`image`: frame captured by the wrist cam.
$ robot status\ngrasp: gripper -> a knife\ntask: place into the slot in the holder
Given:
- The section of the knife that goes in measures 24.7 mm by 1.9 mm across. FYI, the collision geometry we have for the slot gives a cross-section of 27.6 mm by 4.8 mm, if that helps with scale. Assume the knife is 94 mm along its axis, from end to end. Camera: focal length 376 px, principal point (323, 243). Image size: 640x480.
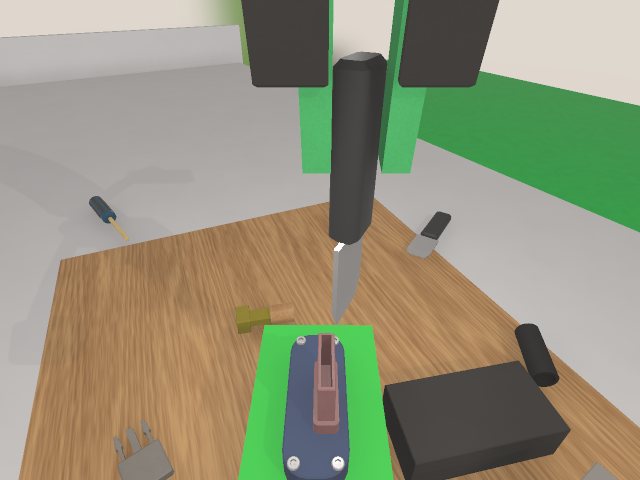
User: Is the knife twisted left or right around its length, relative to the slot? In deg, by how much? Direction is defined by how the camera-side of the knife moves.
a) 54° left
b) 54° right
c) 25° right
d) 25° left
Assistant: d

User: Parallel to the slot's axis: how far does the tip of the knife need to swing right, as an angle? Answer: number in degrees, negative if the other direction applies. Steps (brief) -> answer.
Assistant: Tip at (345, 309)
50 mm back along its center line: (352, 202)
If it were straight, that would be at (351, 203)
The difference has a component of 1.0 px right
At about 2.98 px/mm, that's 1.0 / 2.98 = 0.3 mm
Its upper end leans asin(0.3 / 50) = 0° that way
Answer: 0

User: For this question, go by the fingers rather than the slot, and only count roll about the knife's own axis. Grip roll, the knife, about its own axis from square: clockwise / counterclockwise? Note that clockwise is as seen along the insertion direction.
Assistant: Clockwise

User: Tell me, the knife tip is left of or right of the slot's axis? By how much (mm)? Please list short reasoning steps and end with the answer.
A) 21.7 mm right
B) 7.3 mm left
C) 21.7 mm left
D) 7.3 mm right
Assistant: Tip at (345, 309), slot at (326, 359)
Gap along the axis ≈ 27.5 mm
Pushed straight in, it lands at (342, 352)
Its miss has a component of 16.1 px right
Scale that way ≈ 2.22 px/mm
Offset = 16.1 / 2.22 = 7.3 mm
Answer: D

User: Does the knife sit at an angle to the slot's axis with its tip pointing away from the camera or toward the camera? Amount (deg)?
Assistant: Toward, 1°

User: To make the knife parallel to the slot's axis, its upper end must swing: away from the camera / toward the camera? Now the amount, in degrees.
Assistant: Toward, 1°

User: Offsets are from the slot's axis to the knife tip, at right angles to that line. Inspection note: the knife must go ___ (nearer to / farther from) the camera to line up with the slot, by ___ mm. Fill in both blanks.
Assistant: Nearer to, 4.3 mm

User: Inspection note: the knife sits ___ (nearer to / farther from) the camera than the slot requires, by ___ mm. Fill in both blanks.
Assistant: Farther from, 4.3 mm

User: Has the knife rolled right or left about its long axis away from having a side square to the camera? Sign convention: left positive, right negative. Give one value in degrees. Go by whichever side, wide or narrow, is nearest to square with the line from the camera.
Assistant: 20

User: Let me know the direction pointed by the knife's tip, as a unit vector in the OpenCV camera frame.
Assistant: [-0.01, 0.82, 0.57]
